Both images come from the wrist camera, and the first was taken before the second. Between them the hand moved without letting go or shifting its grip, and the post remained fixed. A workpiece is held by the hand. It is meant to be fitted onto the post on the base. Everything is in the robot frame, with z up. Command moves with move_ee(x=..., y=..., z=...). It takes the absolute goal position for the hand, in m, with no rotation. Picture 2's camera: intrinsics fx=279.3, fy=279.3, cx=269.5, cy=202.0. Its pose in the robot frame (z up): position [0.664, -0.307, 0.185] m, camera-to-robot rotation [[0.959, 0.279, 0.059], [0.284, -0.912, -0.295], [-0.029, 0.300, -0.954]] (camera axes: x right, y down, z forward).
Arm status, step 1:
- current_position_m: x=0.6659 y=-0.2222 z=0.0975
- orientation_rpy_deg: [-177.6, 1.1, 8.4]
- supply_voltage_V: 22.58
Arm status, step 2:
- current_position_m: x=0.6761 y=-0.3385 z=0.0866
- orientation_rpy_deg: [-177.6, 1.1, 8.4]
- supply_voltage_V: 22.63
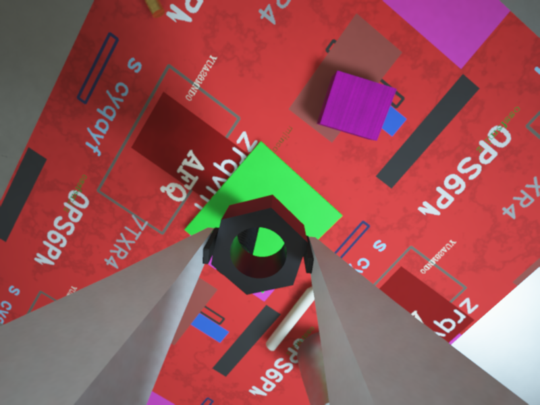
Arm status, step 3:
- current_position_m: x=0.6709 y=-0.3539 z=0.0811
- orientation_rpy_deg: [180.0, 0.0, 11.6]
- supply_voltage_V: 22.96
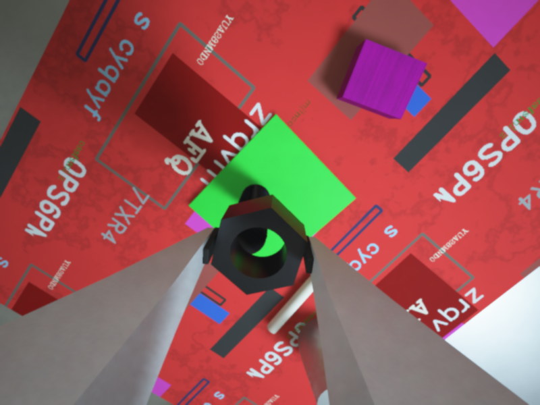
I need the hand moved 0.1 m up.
move_ee(x=0.6709, y=-0.3539, z=0.1811)
